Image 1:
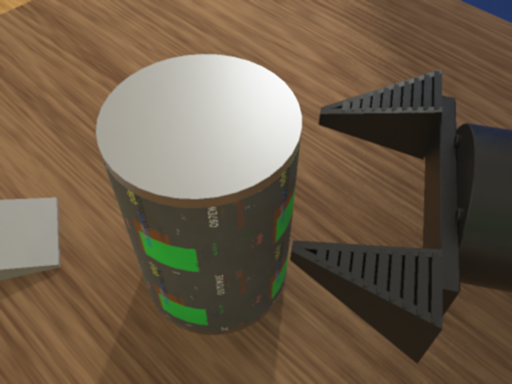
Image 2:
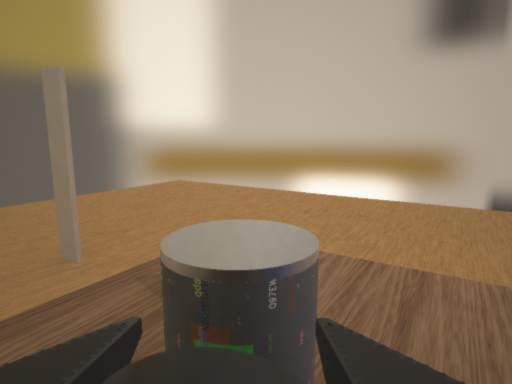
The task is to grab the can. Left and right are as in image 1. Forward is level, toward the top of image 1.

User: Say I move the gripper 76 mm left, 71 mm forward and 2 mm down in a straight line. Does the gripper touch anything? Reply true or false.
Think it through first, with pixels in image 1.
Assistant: Path of the gripper's tip: (307, 176) to (134, 62)
Height above the table: 91 mm to 88 mm
After 18 mm, a finger hits the can at (255, 212).
Answer: true
